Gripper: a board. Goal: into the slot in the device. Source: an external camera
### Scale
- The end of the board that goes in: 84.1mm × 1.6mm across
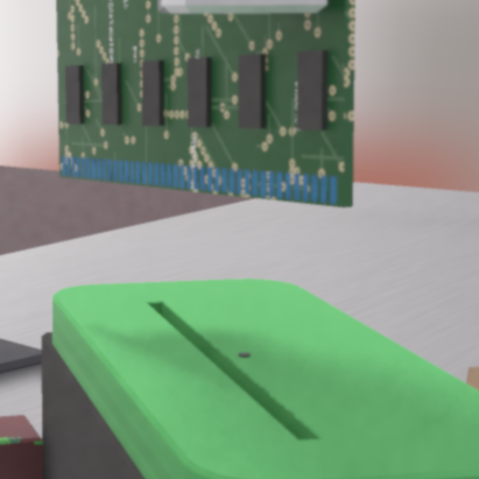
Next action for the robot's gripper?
Swing the board's top 3° toward the viewer, pivoting on its lower end. Roll it 16° clockwise, as seen from its top. Move the board 6 mm to the right and 2 mm away from the viewer. Then push it straight in.
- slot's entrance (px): (217, 357)
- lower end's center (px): (180, 189)
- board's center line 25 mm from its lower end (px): (179, 29)
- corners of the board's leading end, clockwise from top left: (64, 177), (71, 177), (343, 206), (333, 206)
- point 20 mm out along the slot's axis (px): (220, 236)
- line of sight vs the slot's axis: 75°
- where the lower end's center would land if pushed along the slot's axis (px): (177, 359)
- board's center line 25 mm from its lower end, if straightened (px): (182, 28)
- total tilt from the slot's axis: 4°
